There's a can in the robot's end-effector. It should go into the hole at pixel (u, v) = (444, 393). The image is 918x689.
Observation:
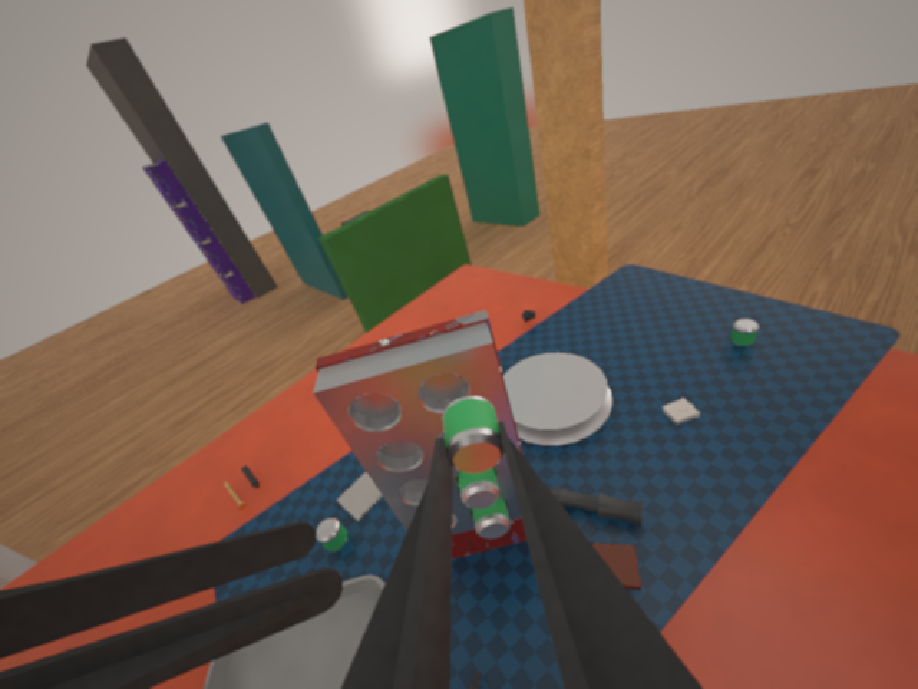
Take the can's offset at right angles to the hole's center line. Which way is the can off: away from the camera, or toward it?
toward
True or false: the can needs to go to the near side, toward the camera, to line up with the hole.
False
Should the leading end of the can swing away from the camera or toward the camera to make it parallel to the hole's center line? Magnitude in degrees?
0°
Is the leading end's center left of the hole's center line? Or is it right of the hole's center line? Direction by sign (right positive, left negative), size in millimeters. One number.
8.6
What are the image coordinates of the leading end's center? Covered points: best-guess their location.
x=468, y=412
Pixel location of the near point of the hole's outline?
x=441, y=375
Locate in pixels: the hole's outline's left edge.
x=420, y=397
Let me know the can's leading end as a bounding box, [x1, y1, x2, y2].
[447, 396, 488, 426]
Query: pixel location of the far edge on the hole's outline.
x=447, y=411
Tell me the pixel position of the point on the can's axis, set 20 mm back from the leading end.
x=475, y=452
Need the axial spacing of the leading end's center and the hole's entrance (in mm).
24.6 mm
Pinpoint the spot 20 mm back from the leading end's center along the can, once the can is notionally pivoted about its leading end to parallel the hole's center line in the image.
x=475, y=452
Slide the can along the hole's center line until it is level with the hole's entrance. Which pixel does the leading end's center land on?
x=460, y=372
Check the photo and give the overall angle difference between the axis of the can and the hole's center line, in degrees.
0°
